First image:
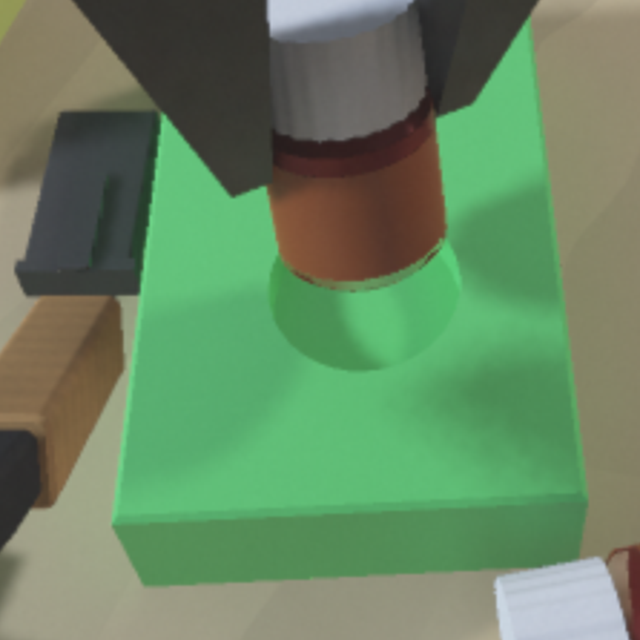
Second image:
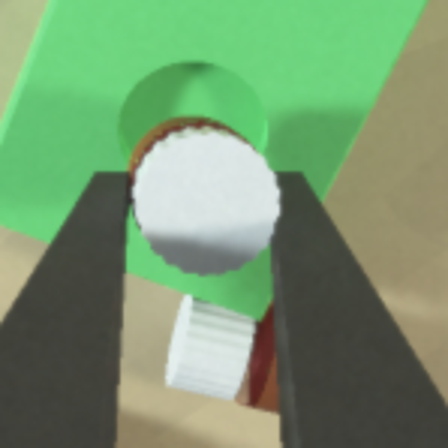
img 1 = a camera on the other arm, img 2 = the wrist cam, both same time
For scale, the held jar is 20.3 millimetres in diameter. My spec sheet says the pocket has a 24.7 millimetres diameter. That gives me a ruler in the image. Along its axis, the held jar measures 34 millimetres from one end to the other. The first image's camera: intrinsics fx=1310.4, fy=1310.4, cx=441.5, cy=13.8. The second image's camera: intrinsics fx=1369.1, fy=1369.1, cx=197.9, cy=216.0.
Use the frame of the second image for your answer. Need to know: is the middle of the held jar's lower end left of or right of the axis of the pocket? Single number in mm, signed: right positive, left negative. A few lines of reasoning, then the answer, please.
Leading end at [190, 179], pocket at [192, 131]
Gap along the axis ≈ 12.4 mm
Pushed straight in, it lands at [190, 146]
Its miss has a component of 1.6 px left
Scale that way ≈ 6.08 px/mm
Offset = 1.6 / 6.08 = 0.3 mm
Final answer: -0.3

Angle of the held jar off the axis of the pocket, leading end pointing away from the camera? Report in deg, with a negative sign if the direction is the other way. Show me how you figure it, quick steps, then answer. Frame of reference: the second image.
If it were straight, the held jar would be seen about 26° from end-on
It's seen about 7° from end-on
Its back end leans 26 - 7 = 19° toward the camera, so its leading end points away from the camera
Final answer: 19

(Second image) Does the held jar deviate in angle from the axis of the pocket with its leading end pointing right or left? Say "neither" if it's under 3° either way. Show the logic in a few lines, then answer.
Leading end at [190, 179]
30 mm back along its center line: [206, 201]
If it were straight, that would be at [189, 274]
The difference has a component of 15.8 px right
At about 7.34 px/mm, that's 15.8 / 7.34 = 2.2 mm
Its back end leans asin(2.2 / 30) = 4° that way, so its leading end points left
Final answer: Left

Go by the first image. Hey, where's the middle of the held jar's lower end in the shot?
[364, 247]

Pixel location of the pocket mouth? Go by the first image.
[364, 282]

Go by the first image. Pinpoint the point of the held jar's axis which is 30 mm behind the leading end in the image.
[331, 29]

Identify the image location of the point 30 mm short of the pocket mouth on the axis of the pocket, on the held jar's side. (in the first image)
[348, 142]

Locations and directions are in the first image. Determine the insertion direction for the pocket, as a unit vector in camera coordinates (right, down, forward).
[0.01, 0.67, 0.74]

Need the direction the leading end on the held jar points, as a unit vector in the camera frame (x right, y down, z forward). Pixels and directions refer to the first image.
[0.09, 0.88, 0.46]

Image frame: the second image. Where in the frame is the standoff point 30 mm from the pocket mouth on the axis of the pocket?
[191, 216]

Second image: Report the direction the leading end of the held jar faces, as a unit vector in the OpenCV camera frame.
[-0.08, -0.13, 0.99]

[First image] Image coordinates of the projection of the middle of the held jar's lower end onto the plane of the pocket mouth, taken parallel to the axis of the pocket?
[370, 300]

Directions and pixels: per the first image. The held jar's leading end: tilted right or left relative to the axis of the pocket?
Right

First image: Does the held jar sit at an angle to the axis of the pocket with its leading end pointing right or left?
Right
